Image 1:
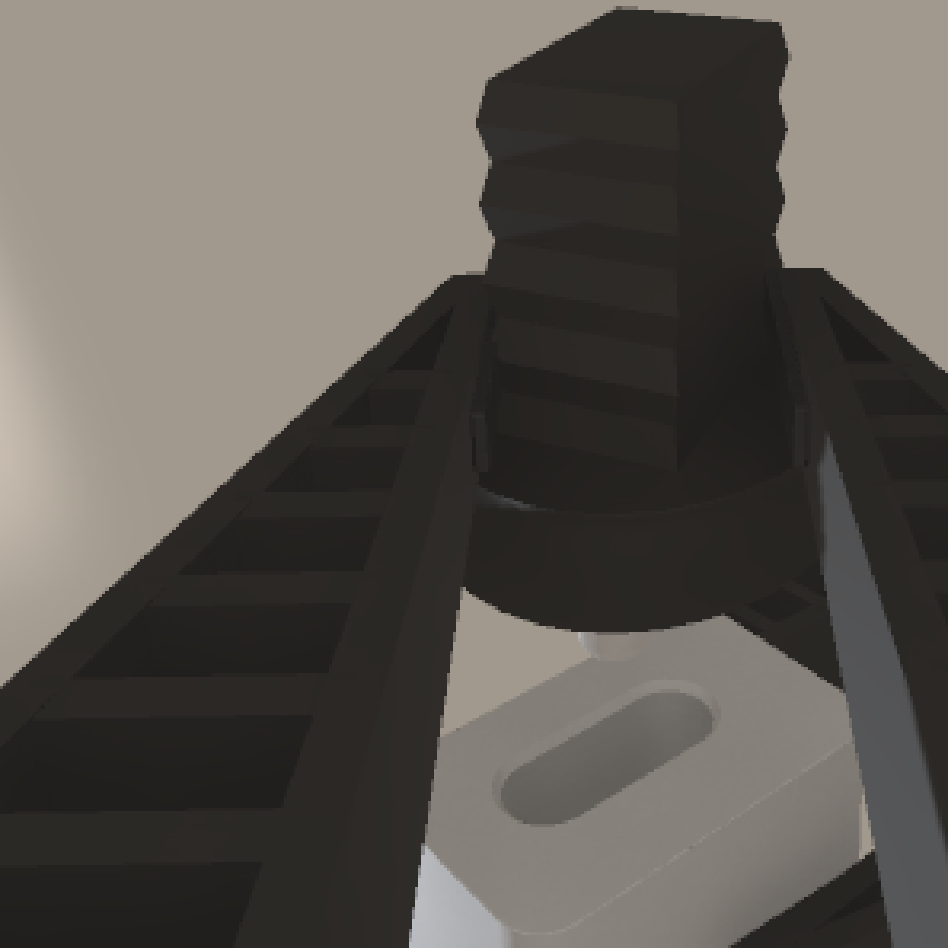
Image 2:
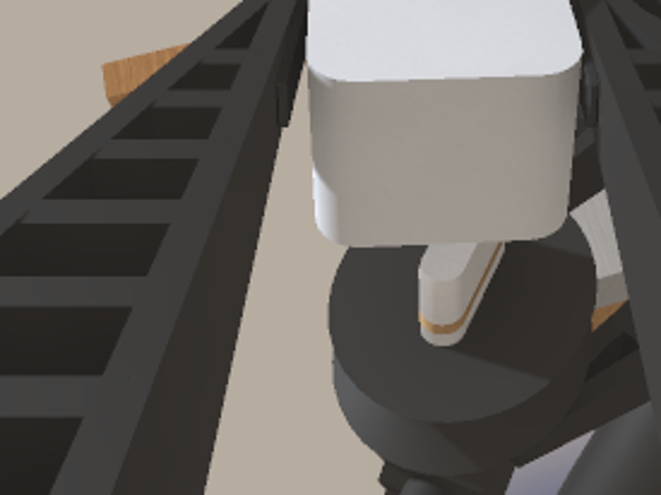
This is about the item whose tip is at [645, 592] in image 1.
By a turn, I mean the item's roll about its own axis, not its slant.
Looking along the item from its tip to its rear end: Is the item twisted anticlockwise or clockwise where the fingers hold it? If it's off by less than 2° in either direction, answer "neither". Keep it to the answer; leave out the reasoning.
anticlockwise
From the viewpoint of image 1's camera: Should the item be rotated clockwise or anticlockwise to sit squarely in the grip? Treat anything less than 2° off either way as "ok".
anticlockwise
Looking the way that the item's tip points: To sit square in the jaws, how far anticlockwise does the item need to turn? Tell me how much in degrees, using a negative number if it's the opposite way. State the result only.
+23
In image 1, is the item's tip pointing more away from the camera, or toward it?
away
